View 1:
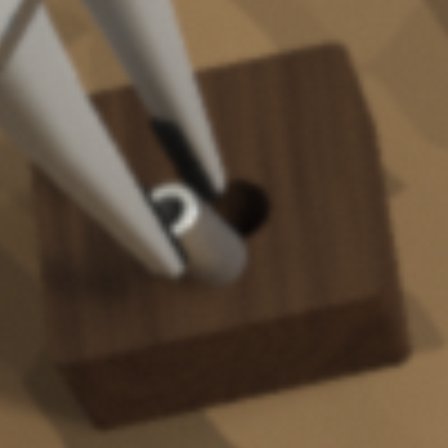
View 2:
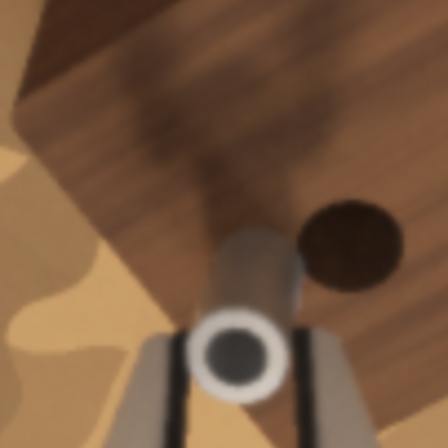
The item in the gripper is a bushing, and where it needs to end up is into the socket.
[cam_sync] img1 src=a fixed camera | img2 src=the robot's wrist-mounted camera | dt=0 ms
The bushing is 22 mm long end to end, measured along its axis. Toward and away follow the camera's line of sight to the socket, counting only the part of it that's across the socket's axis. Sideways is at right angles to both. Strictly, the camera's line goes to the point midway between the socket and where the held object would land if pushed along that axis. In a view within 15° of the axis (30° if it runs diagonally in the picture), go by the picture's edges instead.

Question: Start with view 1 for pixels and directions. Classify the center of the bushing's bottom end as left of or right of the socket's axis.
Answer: left

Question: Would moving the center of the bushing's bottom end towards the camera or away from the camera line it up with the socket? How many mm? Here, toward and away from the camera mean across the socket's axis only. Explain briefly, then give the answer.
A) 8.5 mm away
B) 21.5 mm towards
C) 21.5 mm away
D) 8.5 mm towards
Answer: View 1: tip at (218, 260), socket at (236, 210)
View 2: tip at (257, 271), socket at (350, 247)
Let g be the gap along the axis, d the offset away from view 1's camera, and s the offset to the right in view 1
s ≈ -6.5 mm
In view 1 it looks -6.8 mm out along the axis: 0.49 g + 0.87 d + 0.01 s = -6.8
In view 2 it looks 1.5 mm out along the axis: 0.53 g - 0.57 d + 0.63 s = 1.5
Solving: g = 1.4 mm, d = -8.5 mm
=> A

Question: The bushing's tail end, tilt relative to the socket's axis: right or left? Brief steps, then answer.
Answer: Tip at (218, 260)
20 mm back along its center line: (172, 215)
If it were straight, that would be at (194, 210)
The difference has a component of 22.1 px left
At about 5.96 px/mm, that's 22.1 / 5.96 = 3.7 mm
Its tail end leans asin(3.7 / 20) = 11° that way, so its tip points right
=> left
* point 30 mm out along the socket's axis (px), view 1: (200, 133)
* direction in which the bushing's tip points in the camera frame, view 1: [0.21, 0.48, 0.85]
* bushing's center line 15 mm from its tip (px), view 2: (243, 327)
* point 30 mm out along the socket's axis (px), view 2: (369, 411)
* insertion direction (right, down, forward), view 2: [0.00, -0.42, 0.91]
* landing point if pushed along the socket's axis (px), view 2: (257, 263)
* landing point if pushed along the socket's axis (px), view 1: (220, 264)

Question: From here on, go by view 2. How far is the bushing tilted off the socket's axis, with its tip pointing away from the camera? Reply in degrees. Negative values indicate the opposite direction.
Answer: 10

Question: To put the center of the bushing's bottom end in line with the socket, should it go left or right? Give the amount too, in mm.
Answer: 10.6 mm right

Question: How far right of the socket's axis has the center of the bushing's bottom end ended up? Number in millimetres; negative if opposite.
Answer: -10.6
